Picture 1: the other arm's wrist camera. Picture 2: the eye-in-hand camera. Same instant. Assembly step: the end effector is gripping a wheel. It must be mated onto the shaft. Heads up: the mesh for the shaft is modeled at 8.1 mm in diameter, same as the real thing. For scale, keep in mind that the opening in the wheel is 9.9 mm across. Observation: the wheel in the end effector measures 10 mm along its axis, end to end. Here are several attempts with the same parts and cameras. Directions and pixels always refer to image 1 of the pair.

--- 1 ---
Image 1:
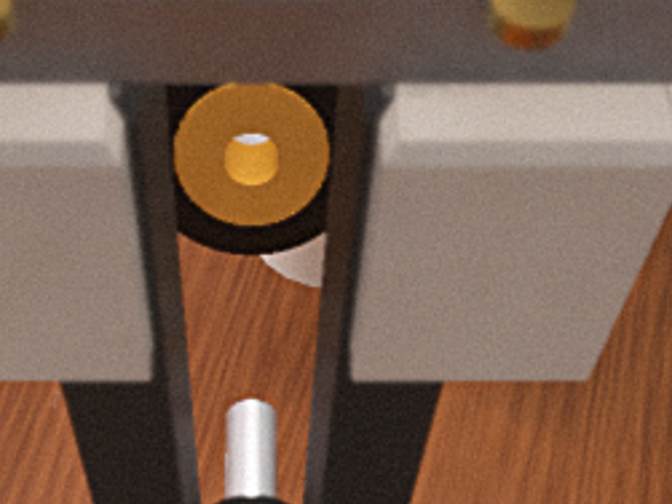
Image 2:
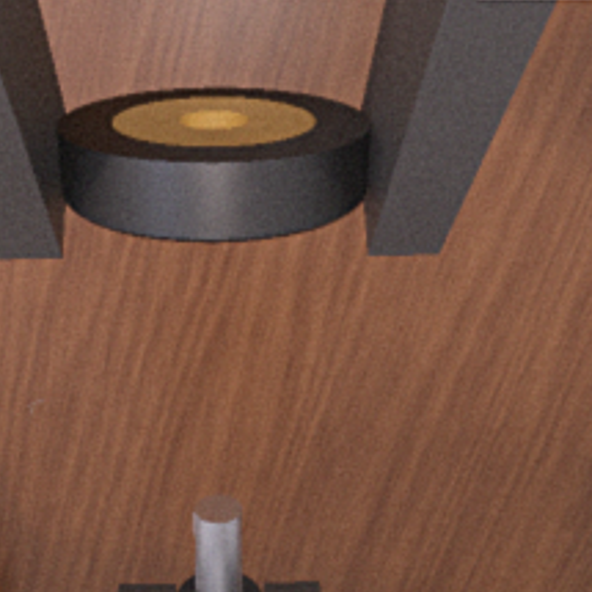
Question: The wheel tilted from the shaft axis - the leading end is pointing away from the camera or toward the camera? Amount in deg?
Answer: 0.0°
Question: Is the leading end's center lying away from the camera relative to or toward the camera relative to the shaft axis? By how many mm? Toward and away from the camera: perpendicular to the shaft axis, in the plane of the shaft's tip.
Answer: 0.0 mm
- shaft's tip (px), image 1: (251, 418)

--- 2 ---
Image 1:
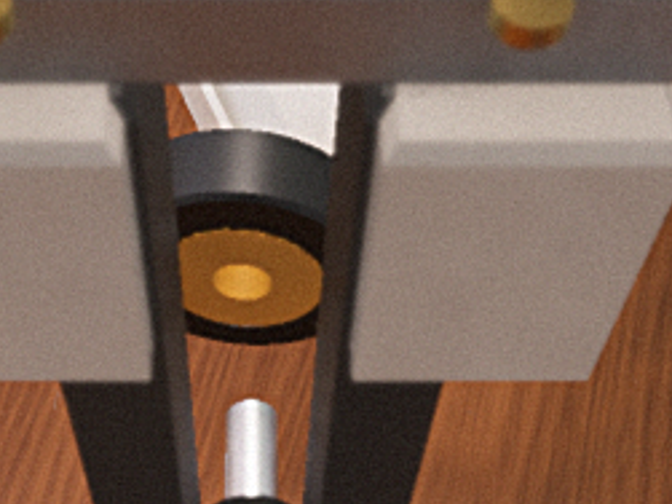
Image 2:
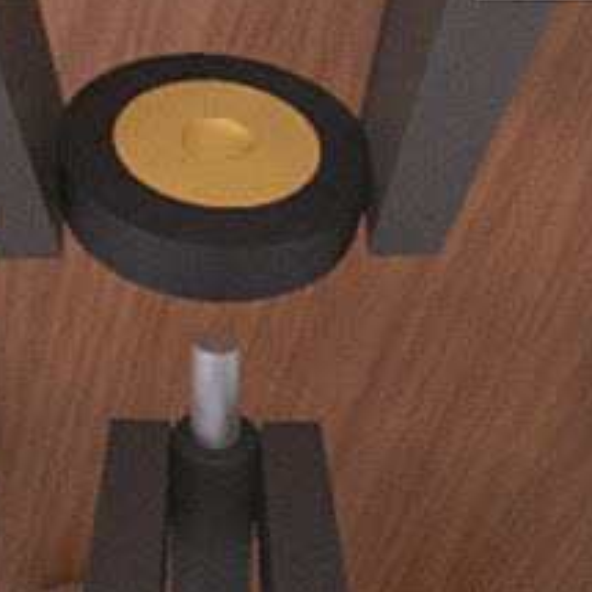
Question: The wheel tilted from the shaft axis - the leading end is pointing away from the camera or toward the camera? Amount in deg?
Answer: away, 15.3°
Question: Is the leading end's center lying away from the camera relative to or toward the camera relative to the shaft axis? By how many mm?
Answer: toward, 2.0 mm
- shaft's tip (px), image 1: (251, 418)

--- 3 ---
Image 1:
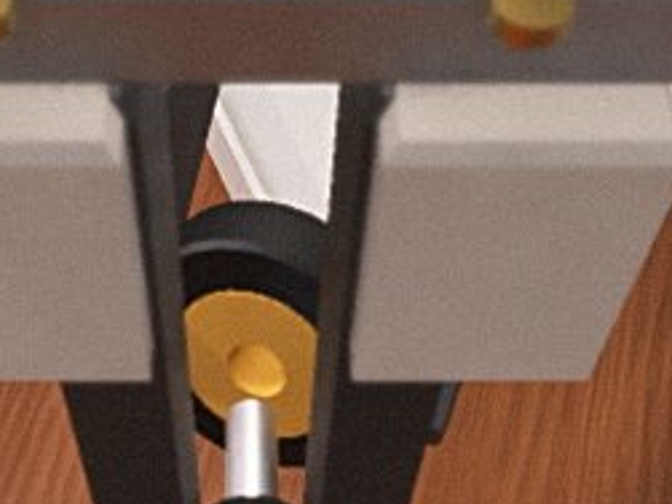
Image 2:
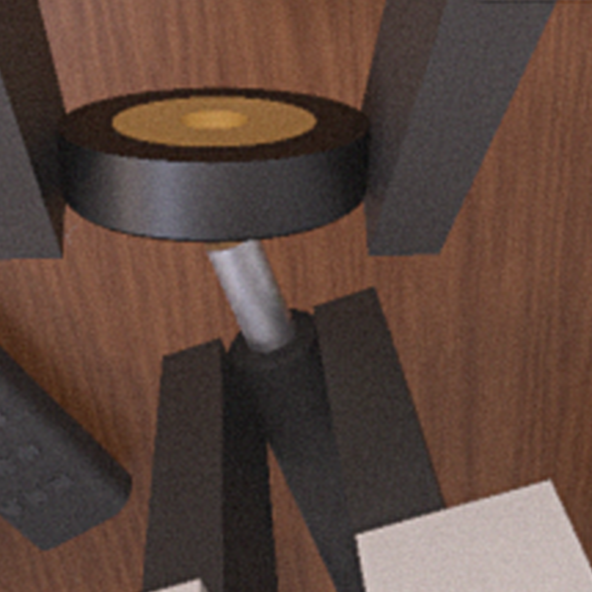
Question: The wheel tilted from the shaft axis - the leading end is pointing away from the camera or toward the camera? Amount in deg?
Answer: toward, 6.9°
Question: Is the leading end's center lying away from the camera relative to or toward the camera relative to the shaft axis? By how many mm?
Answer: toward, 1.3 mm
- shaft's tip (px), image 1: (251, 418)

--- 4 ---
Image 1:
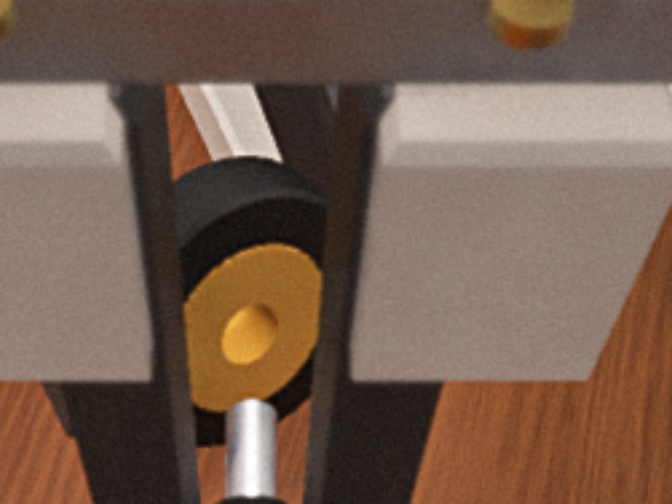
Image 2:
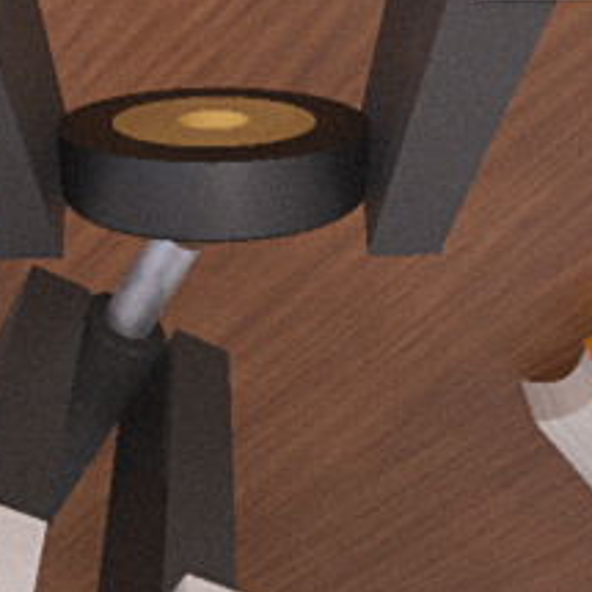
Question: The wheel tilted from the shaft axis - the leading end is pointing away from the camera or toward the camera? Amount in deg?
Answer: toward, 10.6°
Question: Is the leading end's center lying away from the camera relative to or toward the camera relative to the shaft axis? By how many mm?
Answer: toward, 5.5 mm
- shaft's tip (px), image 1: (251, 418)

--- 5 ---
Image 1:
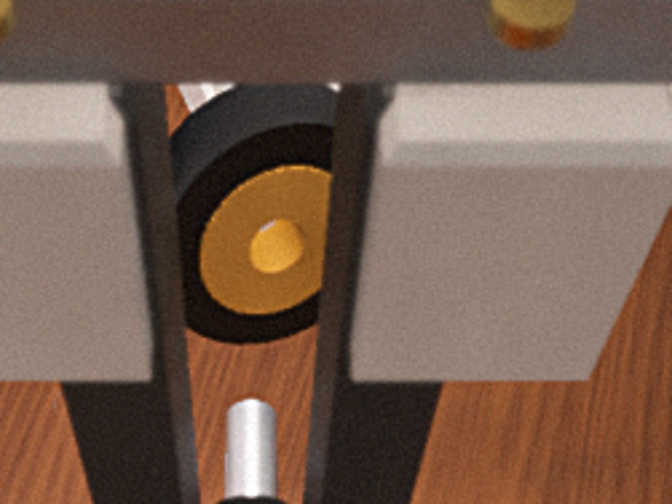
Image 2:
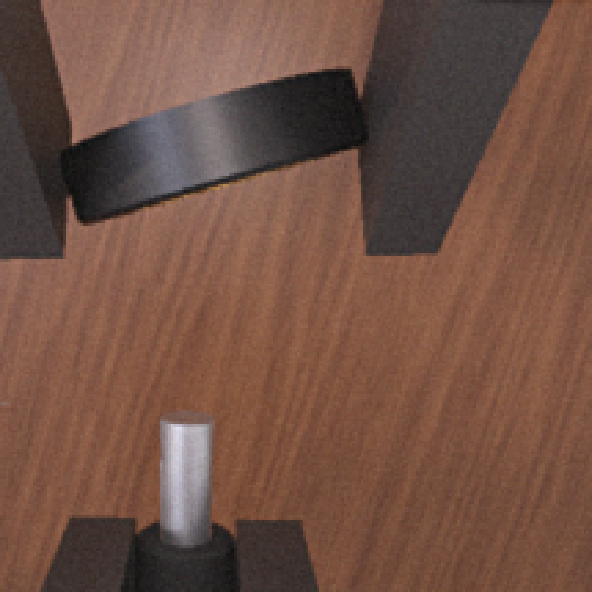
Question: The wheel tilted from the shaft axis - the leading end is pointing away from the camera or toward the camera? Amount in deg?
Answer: toward, 2.8°
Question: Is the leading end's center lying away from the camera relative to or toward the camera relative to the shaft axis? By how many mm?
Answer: toward, 0.6 mm
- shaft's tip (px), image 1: (251, 418)

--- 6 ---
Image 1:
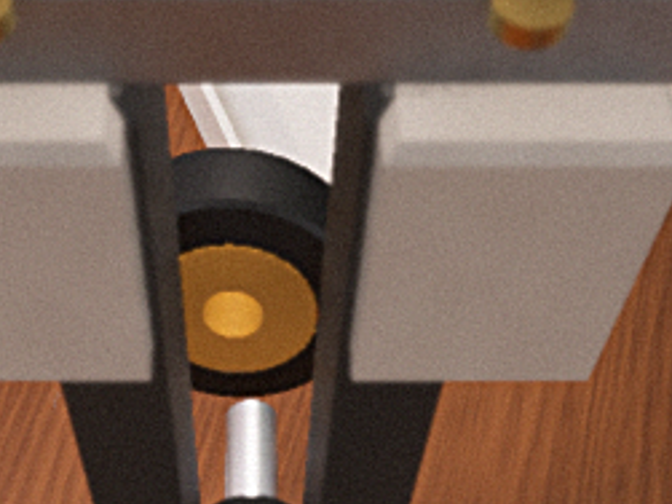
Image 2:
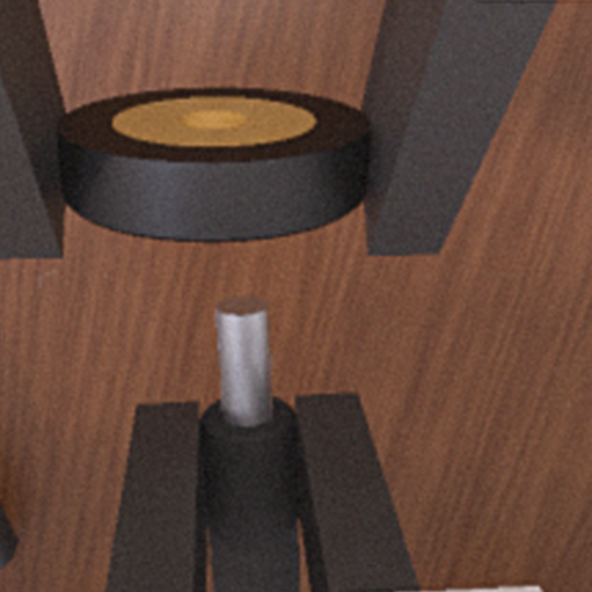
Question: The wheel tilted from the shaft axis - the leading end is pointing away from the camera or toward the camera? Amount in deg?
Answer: away, 2.0°
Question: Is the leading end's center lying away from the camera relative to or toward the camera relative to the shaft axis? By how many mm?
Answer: toward, 2.0 mm
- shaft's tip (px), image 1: (251, 418)
